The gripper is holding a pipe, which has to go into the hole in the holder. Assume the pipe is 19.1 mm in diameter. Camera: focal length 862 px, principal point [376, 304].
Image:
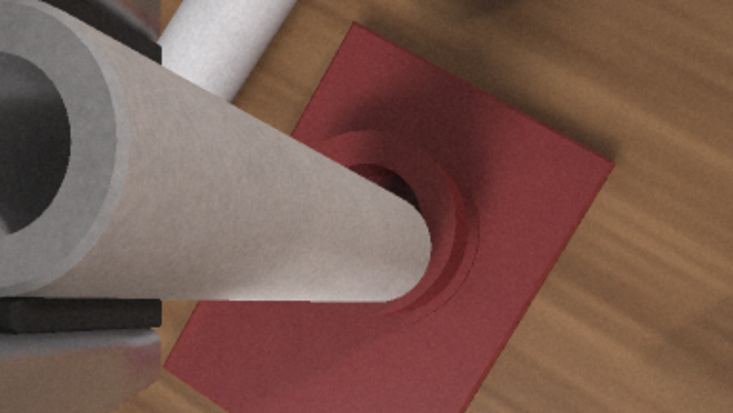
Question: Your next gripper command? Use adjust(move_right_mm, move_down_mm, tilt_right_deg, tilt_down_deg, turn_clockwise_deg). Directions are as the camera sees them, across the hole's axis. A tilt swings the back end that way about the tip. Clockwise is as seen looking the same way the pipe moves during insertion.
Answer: adjust(-3.8, -4.7, 0, 0, 0)
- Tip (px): [377, 247]
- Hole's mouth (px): [362, 223]
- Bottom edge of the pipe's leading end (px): [377, 301]
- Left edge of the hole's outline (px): [305, 225]
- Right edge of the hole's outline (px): [421, 222]
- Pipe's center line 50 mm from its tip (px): [276, 221]
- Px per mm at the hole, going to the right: 5.3
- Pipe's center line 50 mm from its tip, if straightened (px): [277, 221]
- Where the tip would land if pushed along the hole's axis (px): [383, 249]
